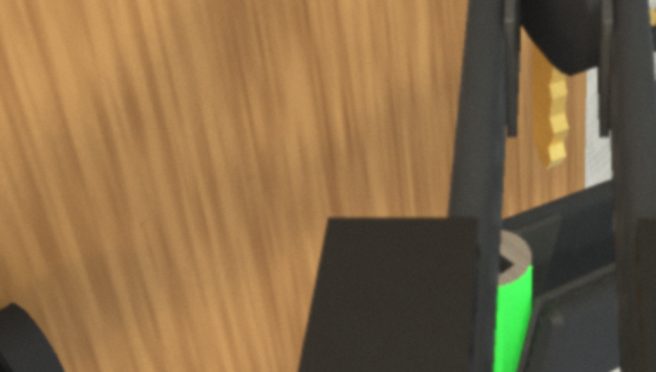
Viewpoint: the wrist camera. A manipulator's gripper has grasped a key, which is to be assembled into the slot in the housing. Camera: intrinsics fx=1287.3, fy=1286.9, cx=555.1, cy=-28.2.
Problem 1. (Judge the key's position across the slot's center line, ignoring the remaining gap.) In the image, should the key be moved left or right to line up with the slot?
Left

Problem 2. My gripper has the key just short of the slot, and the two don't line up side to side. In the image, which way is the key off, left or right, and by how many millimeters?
Right, 9 mm

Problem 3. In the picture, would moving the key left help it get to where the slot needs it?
Yes

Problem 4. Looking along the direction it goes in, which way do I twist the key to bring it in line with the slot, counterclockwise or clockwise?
Twist it 18° counterclockwise.

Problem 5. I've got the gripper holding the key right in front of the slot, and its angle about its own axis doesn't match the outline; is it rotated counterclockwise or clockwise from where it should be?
It's rotated 18° clockwise from where it should be.

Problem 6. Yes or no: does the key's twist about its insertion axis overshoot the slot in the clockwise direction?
Yes

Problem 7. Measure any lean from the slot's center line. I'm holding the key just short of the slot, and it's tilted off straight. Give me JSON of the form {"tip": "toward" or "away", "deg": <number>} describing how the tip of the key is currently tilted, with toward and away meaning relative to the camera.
{"tip": "away", "deg": 4}

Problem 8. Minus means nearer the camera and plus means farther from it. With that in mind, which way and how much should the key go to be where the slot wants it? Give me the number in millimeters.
-1 mm
